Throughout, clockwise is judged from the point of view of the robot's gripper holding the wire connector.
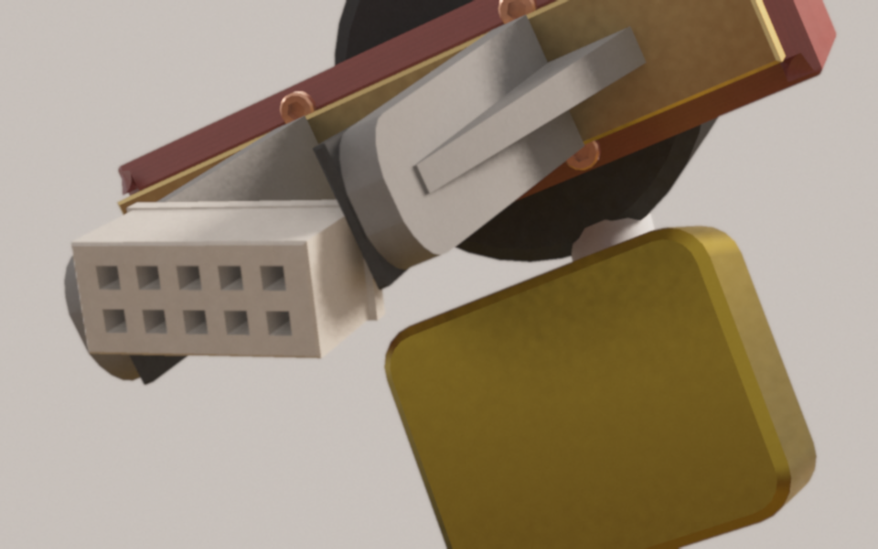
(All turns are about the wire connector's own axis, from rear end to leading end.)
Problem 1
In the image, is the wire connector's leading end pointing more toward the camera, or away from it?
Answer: Toward

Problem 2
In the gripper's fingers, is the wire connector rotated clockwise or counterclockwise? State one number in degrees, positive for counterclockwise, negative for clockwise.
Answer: +20
